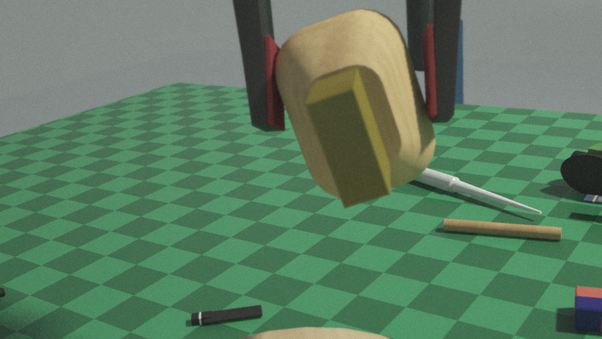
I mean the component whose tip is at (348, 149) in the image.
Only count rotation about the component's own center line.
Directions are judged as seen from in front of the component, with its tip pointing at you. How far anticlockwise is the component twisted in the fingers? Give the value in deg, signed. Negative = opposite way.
16
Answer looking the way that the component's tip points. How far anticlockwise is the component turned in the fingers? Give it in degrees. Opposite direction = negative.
-16
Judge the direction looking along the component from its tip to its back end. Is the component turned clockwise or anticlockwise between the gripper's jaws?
Anticlockwise
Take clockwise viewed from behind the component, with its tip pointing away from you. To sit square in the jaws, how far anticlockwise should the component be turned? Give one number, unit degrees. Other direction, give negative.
16
